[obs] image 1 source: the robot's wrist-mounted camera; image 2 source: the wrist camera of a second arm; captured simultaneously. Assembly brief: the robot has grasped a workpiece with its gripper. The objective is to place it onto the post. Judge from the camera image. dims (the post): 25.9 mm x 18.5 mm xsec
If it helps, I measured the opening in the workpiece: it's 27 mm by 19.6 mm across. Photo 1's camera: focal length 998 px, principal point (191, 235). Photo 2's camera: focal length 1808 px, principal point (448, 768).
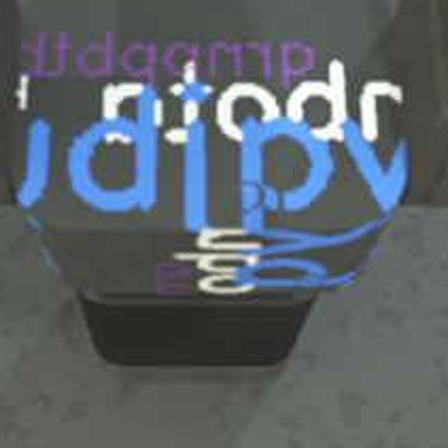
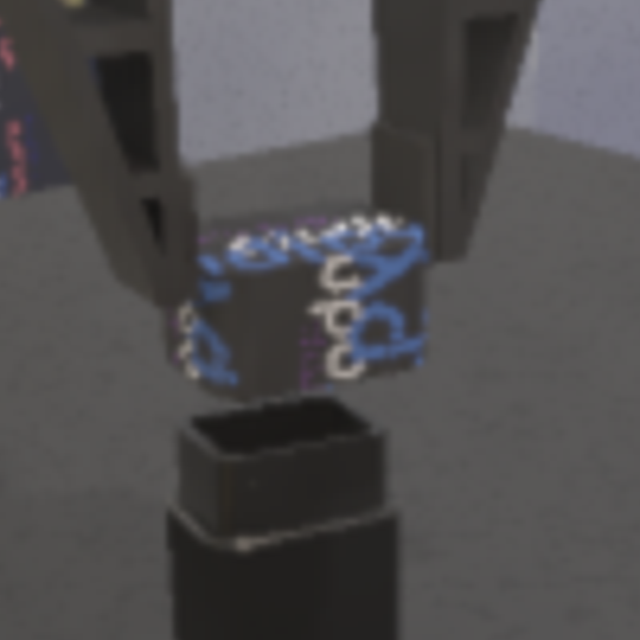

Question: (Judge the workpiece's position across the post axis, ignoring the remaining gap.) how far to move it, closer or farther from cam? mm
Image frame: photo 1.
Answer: farther, 5 mm
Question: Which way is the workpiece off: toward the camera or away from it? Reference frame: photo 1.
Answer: Toward the camera, 5 mm.
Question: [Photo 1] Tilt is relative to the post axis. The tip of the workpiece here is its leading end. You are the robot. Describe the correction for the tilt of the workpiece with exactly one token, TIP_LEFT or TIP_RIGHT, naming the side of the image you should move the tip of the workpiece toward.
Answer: TIP_LEFT
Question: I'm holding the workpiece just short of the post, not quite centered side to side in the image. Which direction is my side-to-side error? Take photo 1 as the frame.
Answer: Rightward.
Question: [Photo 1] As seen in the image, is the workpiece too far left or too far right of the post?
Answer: Too far right
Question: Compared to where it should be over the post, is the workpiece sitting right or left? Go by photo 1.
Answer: right
